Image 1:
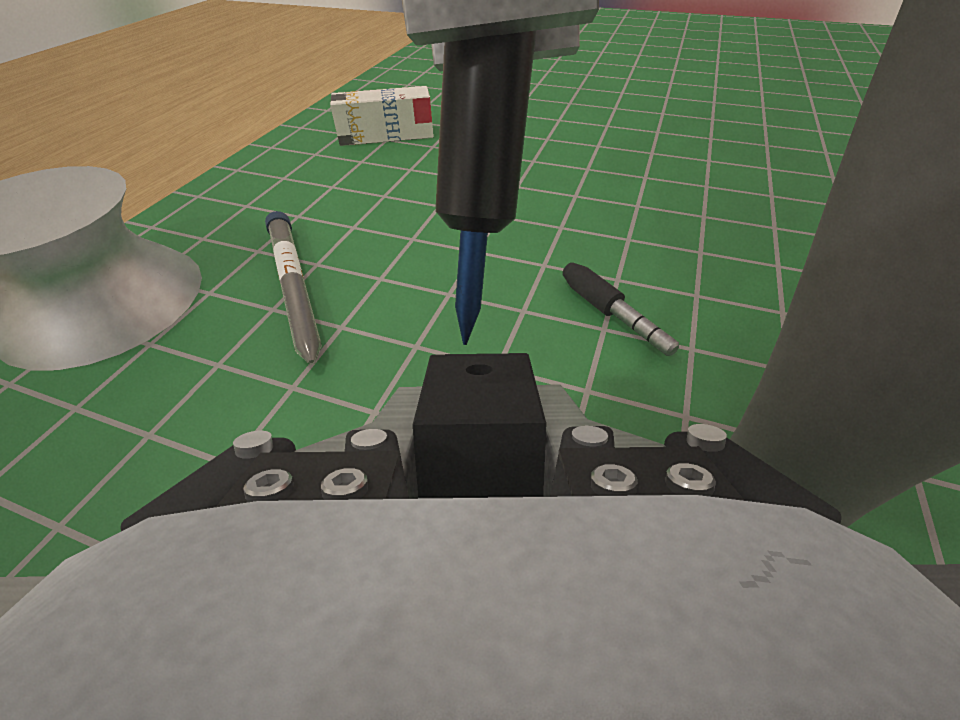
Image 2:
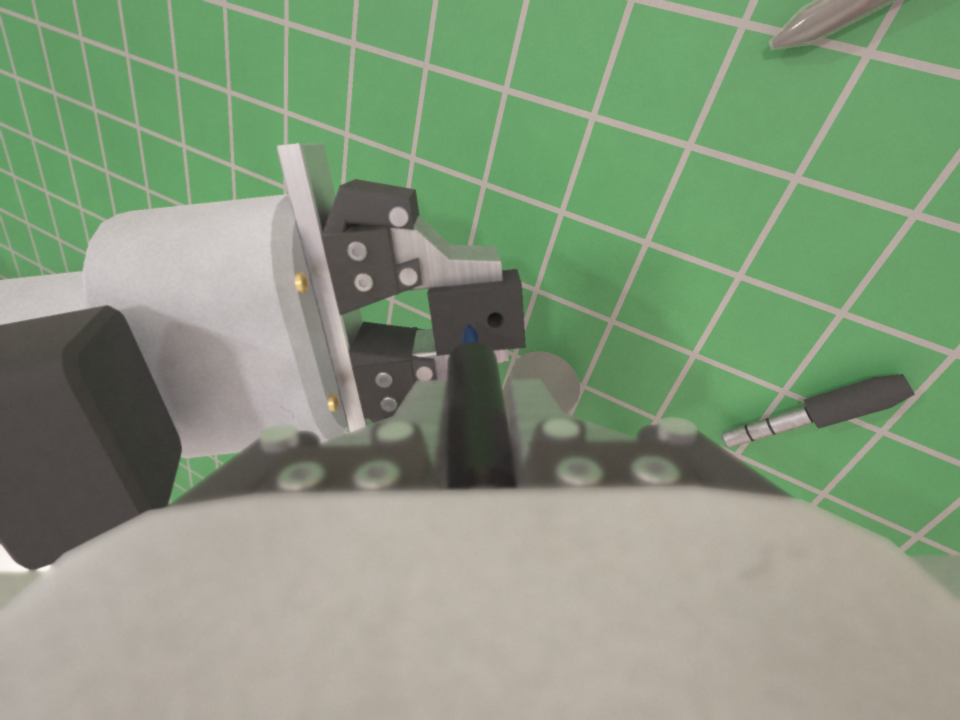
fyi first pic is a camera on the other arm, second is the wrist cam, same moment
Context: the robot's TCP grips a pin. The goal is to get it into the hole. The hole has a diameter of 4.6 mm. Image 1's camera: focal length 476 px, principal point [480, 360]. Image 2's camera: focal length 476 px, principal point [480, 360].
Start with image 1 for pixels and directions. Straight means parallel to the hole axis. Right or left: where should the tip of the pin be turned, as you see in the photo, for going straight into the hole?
right

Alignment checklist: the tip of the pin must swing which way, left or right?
right

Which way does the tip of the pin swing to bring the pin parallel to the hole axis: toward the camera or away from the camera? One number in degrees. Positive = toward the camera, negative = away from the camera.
-2

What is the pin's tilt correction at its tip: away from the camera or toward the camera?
The tip needs 2° away from the camera.

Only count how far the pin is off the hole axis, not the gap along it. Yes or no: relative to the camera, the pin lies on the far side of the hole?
No

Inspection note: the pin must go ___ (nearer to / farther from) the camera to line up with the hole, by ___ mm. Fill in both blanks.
Farther from, 6.7 mm

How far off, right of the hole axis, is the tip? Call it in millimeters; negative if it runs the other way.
-2.2

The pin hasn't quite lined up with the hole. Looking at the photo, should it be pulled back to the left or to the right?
It should be pulled back to the right.
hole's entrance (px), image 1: [479, 369]
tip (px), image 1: [464, 344]
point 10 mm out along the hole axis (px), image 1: [478, 313]
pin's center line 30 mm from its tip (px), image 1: [482, 125]
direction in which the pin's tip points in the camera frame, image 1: [-0.09, 0.93, 0.34]
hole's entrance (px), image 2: [495, 320]
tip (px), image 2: [469, 325]
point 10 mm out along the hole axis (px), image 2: [496, 334]
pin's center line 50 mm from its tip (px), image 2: [480, 462]
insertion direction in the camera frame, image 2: [-0.01, -0.43, 0.90]
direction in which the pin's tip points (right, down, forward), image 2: [-0.06, -0.52, 0.86]
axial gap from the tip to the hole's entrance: 7.1 mm
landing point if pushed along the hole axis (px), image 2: [469, 315]
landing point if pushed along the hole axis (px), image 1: [466, 387]

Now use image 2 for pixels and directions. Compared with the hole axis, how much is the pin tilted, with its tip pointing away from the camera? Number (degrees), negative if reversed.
-6
